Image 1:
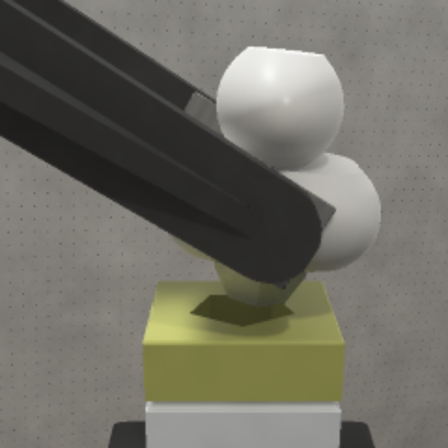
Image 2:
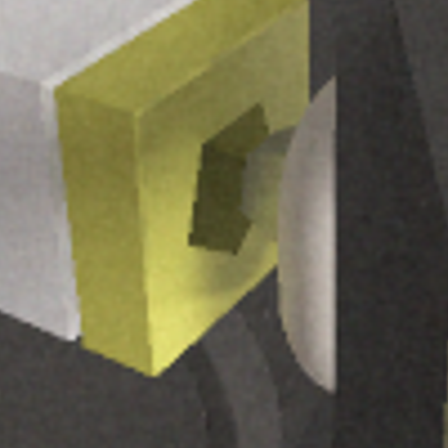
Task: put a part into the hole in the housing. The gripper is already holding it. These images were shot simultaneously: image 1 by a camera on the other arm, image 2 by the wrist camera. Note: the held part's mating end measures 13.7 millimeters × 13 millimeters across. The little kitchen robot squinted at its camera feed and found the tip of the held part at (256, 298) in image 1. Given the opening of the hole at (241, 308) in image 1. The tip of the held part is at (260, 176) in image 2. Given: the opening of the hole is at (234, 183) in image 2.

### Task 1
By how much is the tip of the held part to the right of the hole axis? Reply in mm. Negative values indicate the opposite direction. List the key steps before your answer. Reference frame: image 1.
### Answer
Tip at (256, 298), hole at (241, 308)
Gap along the axis ≈ 1.5 mm
Pushed straight in, it lands at (256, 307)
Its miss has a component of 14.5 px right
Scale that way ≈ 6.57 px/mm
Offset = 14.5 / 6.57 = 2.2 mm
Answer: 2.2
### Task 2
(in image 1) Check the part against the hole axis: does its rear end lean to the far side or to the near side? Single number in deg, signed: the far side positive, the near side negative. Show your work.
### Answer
If it were straight, the part would be seen about 72° from end-on
It's seen about 73° from end-on
Its rear end leans 73 - 72 = 1° to the far side, so its tip points to the near side
Answer: 1
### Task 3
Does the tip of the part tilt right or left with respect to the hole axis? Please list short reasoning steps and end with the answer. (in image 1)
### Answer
Tip at (256, 298)
30 mm back along its center line: (281, 91)
If it were straight, that would be at (259, 90)
The difference has a component of 21.5 px right
At about 7.24 px/mm, that's 21.5 / 7.24 = 3.0 mm
Its rear end leans asin(3.0 / 30) = 6° that way, so its tip points left
Answer: left
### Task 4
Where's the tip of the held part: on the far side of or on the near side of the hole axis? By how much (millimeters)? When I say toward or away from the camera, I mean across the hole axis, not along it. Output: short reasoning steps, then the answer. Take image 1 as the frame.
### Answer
Image 1: tip at (256, 298), hole at (241, 308)
Image 2: tip at (260, 176), hole at (234, 183)
Let g be the gap along the axis, d the offset away from image 1's camera, and s the offset to the right in image 1
s ≈ 2.2 mm
In image 1 it looks 1.5 mm out along the axis: 0.95 g + 0.32 d = 1.5
In image 2 it looks -1.4 mm across the axis (down is positive): -0.81 d - 0.58 s = -1.4
Solving: g = 1.5 mm, d = 0.2 mm
Answer: far side, 0.2 mm
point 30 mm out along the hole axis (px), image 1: (243, 102)
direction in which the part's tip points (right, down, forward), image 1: [-0.10, 0.92, 0.37]
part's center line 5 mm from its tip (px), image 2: (307, 188)
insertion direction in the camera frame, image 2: [-0.86, -0.29, 0.43]
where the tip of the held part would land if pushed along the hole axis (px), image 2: (247, 172)
